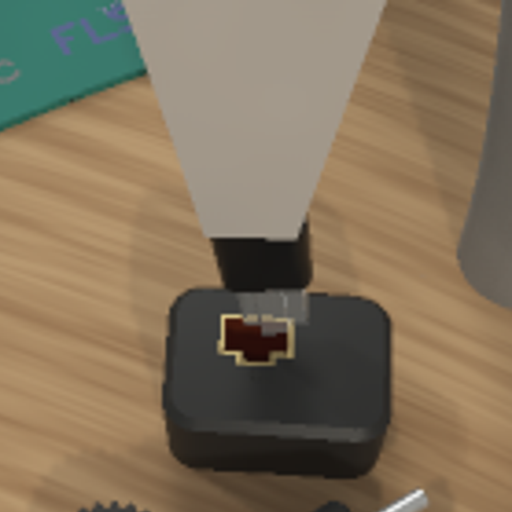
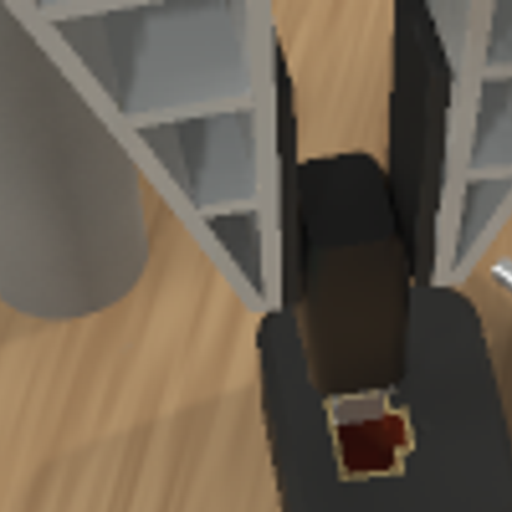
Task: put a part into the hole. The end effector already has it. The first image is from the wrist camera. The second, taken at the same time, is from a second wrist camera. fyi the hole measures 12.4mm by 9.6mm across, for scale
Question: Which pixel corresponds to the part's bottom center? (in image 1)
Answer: [276, 310]
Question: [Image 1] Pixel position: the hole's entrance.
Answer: [256, 335]
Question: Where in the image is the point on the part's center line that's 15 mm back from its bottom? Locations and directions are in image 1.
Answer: [267, 266]
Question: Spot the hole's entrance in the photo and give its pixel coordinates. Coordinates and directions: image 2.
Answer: [364, 435]
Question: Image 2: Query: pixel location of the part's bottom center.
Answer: [352, 385]
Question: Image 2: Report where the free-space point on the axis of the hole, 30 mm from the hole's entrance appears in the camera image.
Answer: [369, 320]
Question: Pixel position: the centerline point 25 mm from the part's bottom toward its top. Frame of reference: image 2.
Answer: [348, 307]
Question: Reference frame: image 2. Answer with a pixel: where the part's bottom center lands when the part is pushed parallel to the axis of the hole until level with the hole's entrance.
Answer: [351, 416]
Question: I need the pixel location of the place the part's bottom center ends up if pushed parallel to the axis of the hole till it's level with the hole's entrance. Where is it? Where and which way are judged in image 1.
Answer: [274, 331]
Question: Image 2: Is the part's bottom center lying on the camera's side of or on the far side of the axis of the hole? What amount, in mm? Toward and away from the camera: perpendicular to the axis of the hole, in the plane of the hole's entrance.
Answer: 3.1 mm to the far side
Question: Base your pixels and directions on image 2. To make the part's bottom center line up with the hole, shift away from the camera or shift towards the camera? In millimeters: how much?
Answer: 3.1 mm towards
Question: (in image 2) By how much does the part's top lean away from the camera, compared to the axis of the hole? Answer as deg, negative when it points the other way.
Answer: -8
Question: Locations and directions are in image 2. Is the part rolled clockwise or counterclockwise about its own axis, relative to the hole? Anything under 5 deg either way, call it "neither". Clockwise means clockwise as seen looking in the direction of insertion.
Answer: neither
